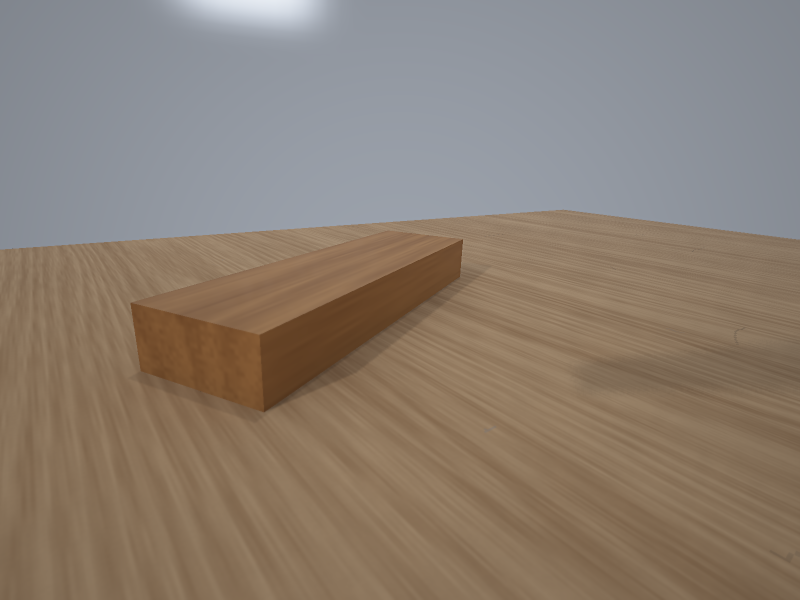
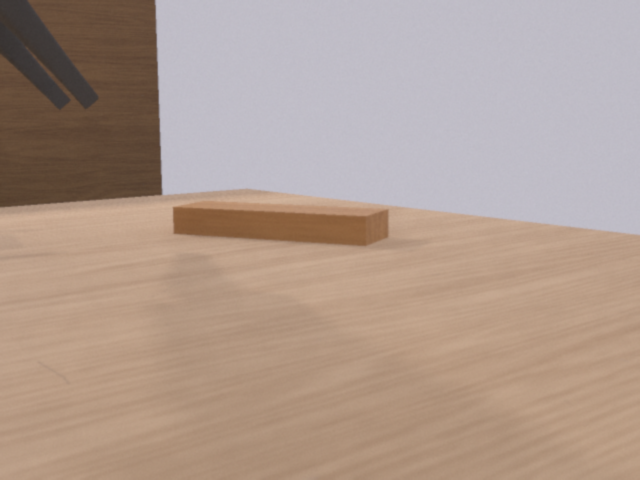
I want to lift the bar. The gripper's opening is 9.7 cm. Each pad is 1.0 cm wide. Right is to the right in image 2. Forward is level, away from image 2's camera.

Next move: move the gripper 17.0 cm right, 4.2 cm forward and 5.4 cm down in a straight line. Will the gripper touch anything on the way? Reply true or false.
false
